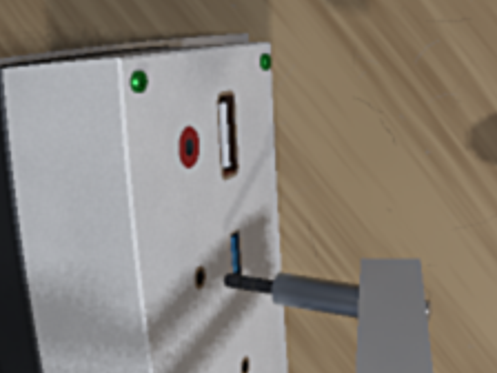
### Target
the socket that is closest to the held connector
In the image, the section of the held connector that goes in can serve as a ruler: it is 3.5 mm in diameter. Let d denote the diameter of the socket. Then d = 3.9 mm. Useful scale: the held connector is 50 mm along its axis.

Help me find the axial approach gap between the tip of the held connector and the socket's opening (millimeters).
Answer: 7.2
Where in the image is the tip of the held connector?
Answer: (225, 279)
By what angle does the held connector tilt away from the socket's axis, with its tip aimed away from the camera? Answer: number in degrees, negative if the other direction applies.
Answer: -1
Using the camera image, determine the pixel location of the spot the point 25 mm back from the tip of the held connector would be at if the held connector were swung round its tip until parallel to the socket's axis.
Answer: (322, 287)
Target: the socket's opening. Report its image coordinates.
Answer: (199, 277)
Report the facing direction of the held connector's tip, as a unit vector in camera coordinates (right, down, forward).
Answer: [-0.95, -0.15, 0.28]
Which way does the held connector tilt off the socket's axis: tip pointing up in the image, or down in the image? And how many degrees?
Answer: 4 degrees up
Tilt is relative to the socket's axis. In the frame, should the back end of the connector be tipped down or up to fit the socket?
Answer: up
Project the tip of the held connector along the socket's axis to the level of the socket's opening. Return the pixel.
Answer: (200, 277)
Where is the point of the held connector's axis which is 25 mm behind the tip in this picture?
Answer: (321, 295)
